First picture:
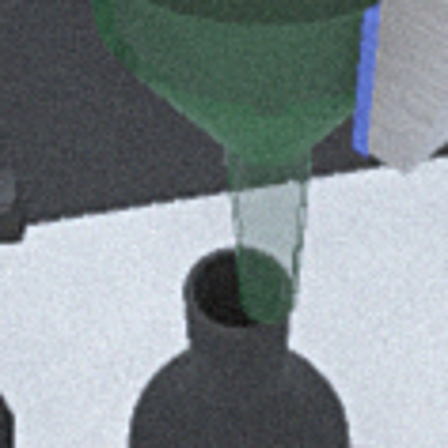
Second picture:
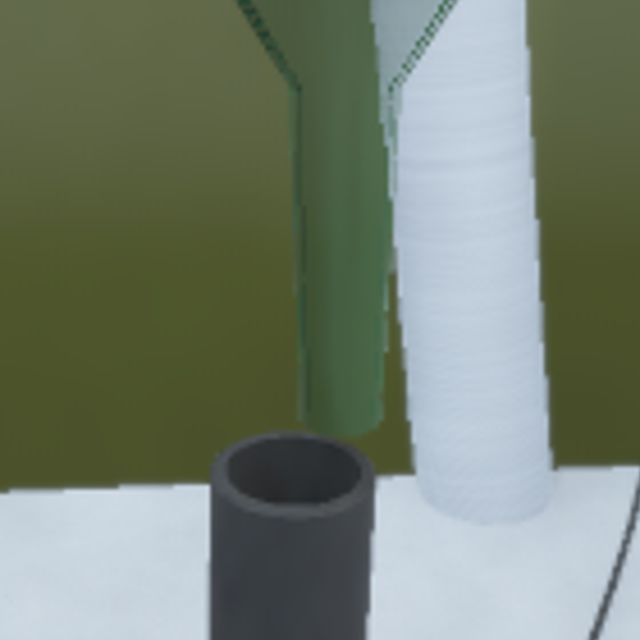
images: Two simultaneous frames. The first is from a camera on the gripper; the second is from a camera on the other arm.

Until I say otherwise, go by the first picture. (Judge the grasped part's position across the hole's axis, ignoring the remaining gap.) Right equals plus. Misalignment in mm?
5.2 mm

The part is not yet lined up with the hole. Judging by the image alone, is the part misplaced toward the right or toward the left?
Toward the right

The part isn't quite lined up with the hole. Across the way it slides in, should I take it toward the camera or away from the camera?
away

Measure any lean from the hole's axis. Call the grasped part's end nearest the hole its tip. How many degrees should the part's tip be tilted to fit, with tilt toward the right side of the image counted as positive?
-1.6°

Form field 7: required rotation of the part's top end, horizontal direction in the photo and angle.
Right, 1.6°

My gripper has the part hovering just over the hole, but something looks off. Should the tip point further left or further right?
Further left.
